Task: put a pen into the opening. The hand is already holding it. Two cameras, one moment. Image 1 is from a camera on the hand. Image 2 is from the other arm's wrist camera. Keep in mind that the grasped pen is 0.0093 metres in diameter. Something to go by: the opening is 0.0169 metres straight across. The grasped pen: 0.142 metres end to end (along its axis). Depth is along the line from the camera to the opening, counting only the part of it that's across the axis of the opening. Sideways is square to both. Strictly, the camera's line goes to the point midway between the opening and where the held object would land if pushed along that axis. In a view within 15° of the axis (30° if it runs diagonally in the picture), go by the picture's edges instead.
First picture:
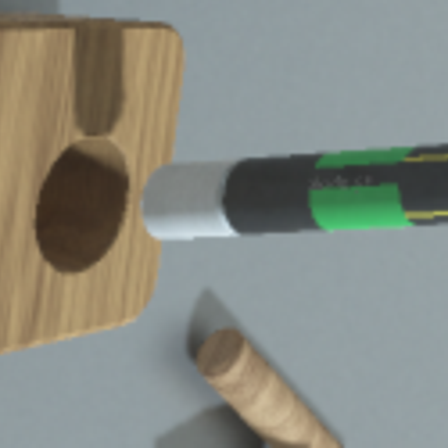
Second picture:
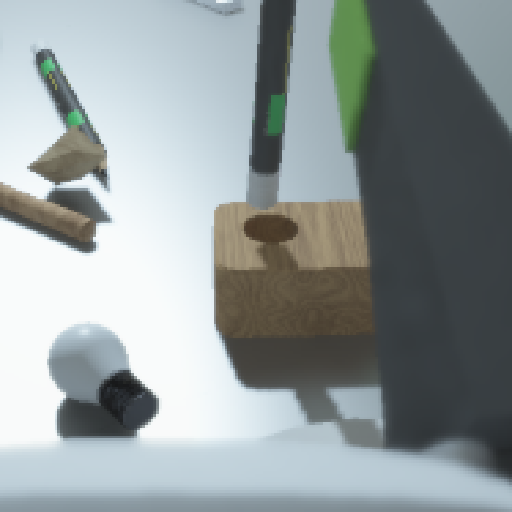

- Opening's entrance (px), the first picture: (85, 202)
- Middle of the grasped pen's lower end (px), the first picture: (160, 201)
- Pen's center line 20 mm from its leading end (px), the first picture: (283, 193)
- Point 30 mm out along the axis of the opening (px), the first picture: (272, 226)
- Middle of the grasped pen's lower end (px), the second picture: (261, 202)
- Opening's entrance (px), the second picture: (270, 228)
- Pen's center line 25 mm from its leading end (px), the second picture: (267, 133)
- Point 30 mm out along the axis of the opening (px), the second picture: (274, 140)
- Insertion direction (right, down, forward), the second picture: [0.01, 0.94, 0.35]
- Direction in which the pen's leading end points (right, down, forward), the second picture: [-0.02, 0.88, 0.48]
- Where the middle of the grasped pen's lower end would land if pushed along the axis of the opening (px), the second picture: (260, 229)
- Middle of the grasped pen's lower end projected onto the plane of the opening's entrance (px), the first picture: (102, 194)
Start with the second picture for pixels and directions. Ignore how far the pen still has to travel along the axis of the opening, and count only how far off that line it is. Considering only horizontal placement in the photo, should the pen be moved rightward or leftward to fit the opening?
It should be moved rightward.
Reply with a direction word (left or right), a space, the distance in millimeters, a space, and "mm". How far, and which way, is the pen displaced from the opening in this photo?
left 3.1 mm
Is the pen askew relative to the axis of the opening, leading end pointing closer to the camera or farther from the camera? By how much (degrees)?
8 degrees farther
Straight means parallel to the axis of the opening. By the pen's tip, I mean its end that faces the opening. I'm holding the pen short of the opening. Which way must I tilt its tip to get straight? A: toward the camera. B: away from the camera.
A
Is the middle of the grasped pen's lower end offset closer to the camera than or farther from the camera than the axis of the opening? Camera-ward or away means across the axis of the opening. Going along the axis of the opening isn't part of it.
Closer
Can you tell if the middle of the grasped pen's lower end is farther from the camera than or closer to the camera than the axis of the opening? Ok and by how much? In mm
1.0 mm closer
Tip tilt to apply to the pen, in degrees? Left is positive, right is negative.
-3°
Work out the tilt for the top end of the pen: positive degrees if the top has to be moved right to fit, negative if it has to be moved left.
-3°
